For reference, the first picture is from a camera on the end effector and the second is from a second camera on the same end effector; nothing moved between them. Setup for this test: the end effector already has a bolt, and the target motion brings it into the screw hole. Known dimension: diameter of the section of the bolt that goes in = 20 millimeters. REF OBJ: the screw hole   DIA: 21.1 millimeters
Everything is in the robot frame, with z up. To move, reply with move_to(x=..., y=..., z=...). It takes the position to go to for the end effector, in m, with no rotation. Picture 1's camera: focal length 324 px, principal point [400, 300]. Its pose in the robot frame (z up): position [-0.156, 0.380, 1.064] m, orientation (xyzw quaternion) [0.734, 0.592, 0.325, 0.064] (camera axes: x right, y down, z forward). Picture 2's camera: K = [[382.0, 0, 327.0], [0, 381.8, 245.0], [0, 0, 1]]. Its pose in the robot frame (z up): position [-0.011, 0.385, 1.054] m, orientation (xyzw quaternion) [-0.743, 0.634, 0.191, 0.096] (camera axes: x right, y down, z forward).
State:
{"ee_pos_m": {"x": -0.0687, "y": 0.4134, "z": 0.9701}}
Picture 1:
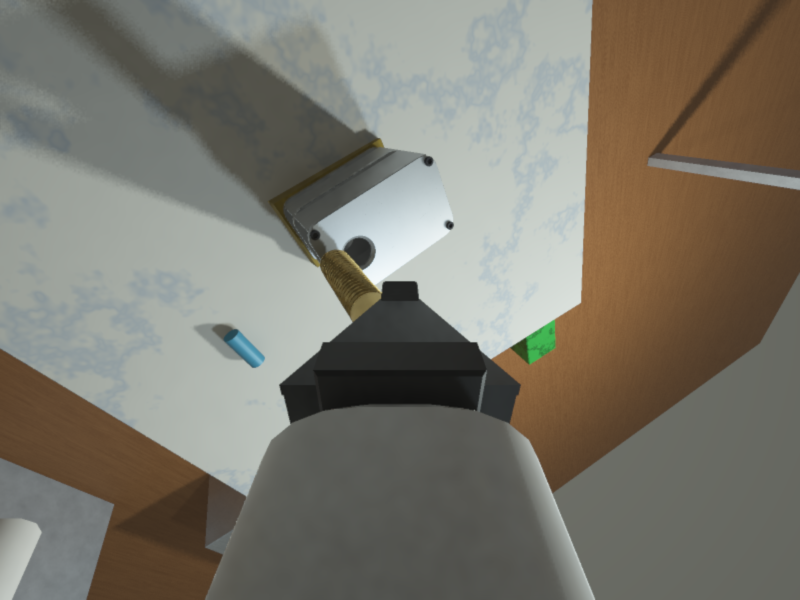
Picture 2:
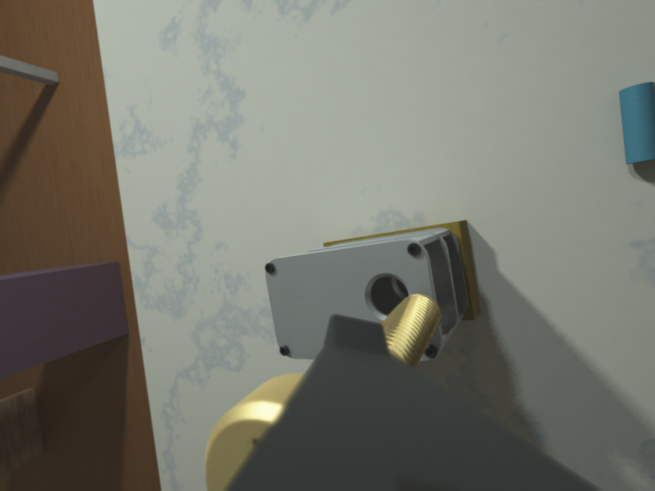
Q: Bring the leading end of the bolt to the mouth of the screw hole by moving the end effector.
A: move_to(x=-0.0671, y=0.4316, z=0.9616)
